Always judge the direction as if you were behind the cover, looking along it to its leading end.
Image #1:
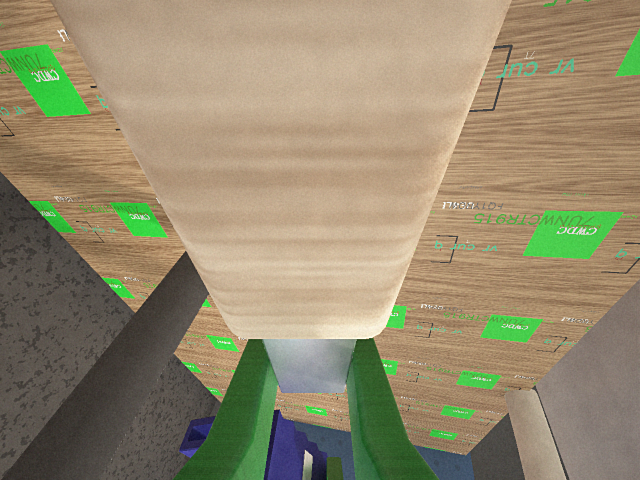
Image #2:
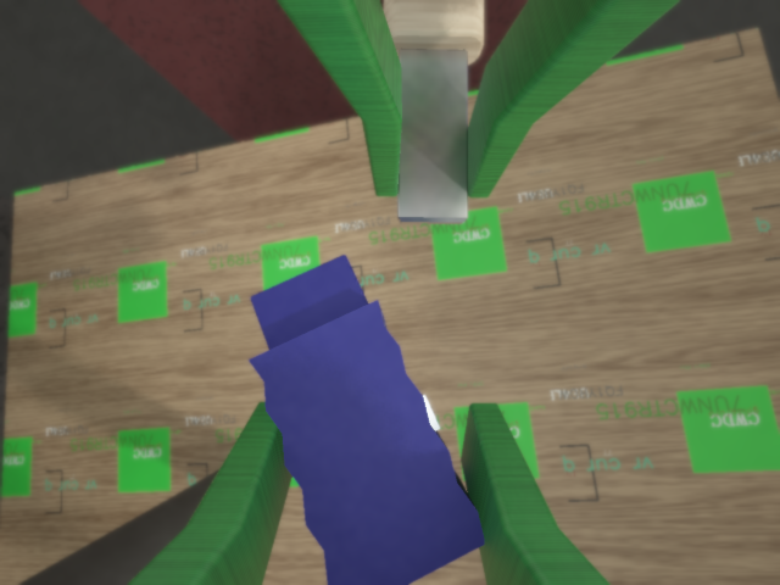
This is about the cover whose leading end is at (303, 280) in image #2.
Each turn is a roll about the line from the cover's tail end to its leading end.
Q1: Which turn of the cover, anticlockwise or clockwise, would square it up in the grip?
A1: clockwise
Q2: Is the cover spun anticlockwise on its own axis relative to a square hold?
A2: yes
